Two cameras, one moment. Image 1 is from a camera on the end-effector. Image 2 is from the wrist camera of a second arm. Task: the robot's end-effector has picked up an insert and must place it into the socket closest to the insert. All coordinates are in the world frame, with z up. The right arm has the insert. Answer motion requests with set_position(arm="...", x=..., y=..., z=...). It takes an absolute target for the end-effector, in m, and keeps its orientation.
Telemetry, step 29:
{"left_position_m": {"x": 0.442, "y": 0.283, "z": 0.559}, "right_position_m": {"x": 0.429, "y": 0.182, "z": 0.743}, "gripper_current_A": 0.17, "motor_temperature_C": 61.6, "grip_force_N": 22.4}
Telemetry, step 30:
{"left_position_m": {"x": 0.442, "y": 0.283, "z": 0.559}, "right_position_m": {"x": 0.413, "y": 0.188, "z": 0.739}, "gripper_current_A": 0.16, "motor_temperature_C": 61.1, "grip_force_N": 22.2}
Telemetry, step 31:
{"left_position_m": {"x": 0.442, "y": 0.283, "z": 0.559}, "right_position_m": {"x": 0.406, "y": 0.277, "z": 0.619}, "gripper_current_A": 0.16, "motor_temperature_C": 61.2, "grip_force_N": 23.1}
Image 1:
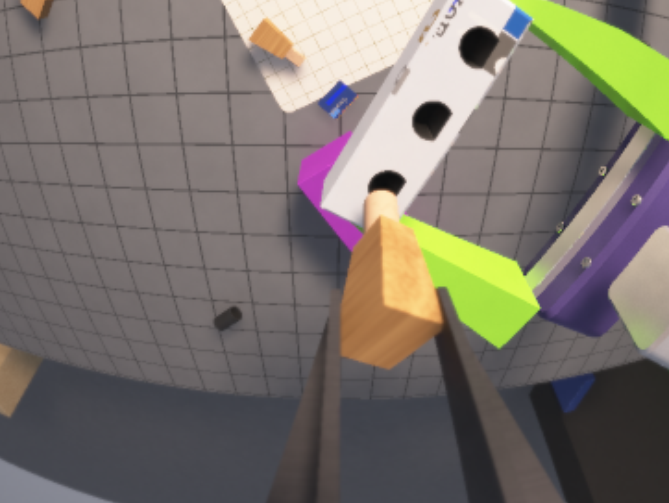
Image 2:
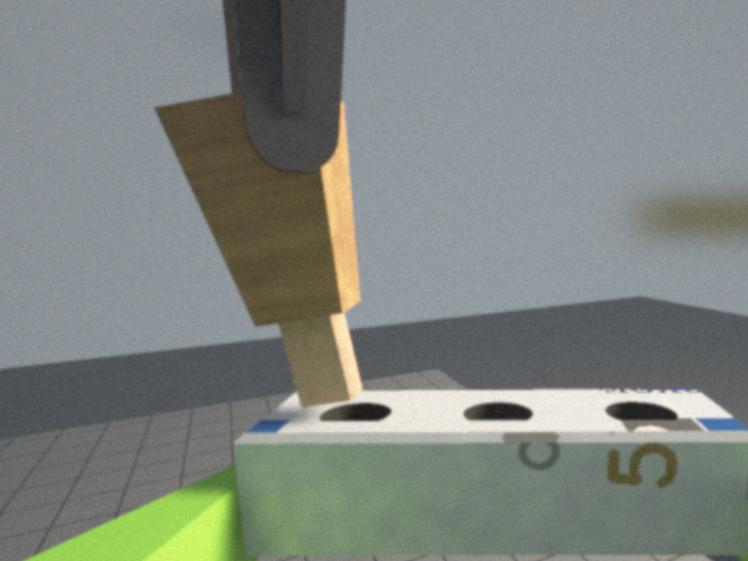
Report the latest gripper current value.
0.16 A

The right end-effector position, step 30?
{"x": 0.413, "y": 0.188, "z": 0.739}

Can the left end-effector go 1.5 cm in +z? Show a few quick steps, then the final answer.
Now at {"x": 0.442, "y": 0.283, "z": 0.559}
Move by {"x": 0.000, "y": 0.000, "z": 0.015}
x: 0.442 + 0.000 = 0.442
y: 0.283 + 0.000 = 0.283
z: 0.559 + 0.015 = 0.574
So: set_position(arm="left", x=0.442, y=0.283, z=0.574)
